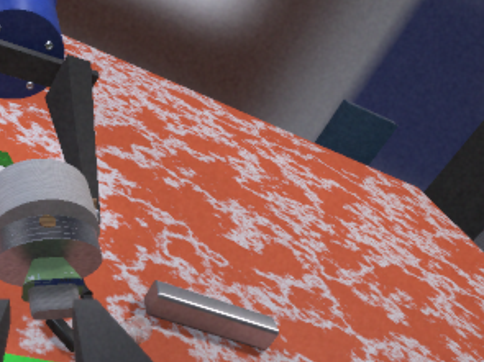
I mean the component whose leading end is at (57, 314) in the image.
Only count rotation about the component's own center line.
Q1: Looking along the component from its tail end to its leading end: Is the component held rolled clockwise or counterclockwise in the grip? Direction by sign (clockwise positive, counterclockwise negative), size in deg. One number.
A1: 19
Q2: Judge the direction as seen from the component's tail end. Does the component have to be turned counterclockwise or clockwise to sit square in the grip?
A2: counterclockwise
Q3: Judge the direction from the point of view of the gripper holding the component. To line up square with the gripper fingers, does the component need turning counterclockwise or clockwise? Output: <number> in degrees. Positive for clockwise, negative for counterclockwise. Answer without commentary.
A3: -19
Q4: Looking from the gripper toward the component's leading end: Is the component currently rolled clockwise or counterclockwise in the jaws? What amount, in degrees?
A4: 19° clockwise
